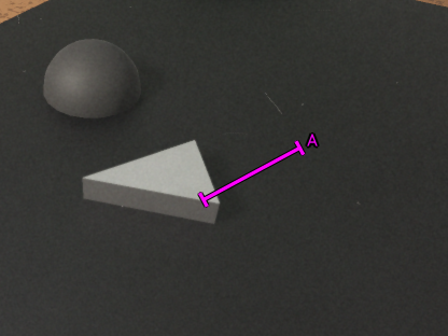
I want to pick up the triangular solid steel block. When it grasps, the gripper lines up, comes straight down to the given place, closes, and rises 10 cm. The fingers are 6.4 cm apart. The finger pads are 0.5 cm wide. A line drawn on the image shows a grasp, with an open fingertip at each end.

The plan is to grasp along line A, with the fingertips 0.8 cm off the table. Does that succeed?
No
